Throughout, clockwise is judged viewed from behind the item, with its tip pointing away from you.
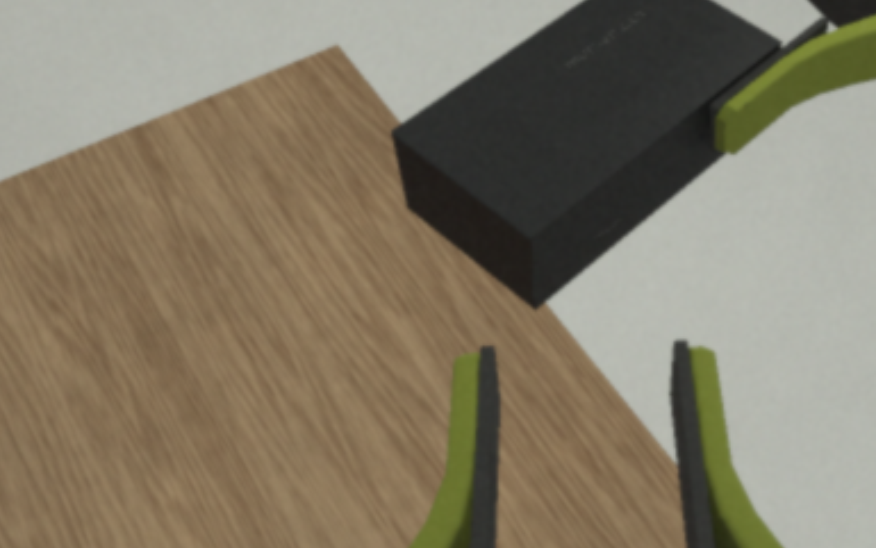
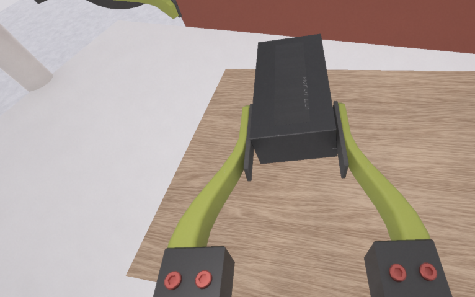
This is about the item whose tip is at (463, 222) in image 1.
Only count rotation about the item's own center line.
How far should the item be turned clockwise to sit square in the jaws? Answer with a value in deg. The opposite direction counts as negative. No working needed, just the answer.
7

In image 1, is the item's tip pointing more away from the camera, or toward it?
toward

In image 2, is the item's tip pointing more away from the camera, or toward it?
away
